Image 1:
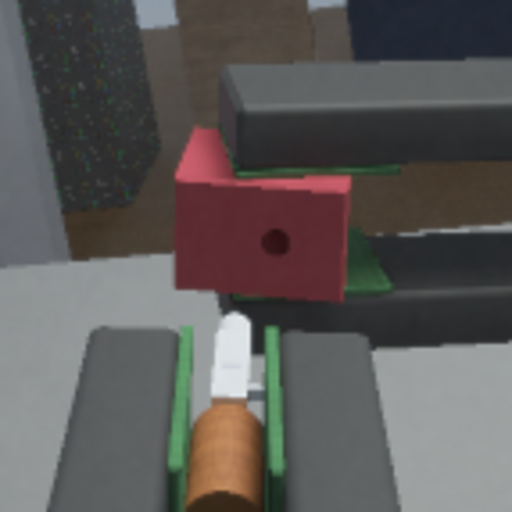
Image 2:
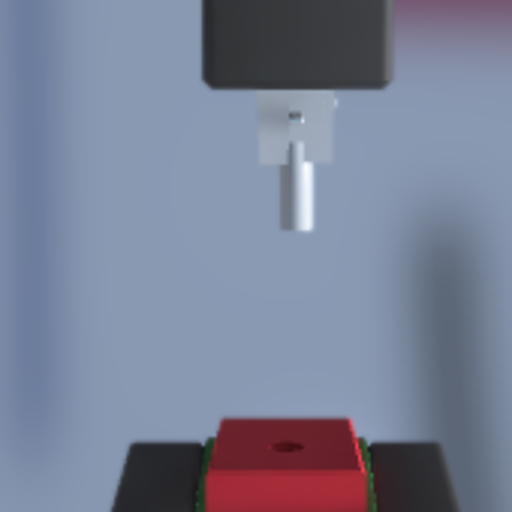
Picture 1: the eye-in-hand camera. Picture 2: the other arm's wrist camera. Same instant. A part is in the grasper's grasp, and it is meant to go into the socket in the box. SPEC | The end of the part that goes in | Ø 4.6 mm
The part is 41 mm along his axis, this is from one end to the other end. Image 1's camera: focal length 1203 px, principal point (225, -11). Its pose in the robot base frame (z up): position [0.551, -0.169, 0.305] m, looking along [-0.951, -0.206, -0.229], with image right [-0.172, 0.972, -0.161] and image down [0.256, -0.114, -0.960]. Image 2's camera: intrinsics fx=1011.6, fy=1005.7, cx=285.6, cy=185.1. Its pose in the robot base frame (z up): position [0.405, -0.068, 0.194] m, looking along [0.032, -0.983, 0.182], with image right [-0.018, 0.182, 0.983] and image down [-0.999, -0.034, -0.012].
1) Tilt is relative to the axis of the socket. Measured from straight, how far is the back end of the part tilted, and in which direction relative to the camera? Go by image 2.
5°, toward the camera
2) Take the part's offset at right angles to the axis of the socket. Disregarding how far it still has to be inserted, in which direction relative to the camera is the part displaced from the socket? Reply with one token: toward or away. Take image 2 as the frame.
away
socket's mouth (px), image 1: (276, 242)
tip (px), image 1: (234, 327)
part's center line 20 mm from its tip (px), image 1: (229, 412)
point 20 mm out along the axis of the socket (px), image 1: (264, 302)
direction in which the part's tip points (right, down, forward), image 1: [0.04, -0.25, 0.97]
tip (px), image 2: (295, 228)
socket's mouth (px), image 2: (285, 446)
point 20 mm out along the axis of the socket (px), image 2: (285, 303)
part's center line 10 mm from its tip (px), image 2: (295, 158)
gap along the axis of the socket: 30.1 mm
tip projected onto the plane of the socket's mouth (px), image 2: (295, 440)
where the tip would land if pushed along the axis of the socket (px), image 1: (256, 233)
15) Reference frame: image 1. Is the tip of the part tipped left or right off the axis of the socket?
left
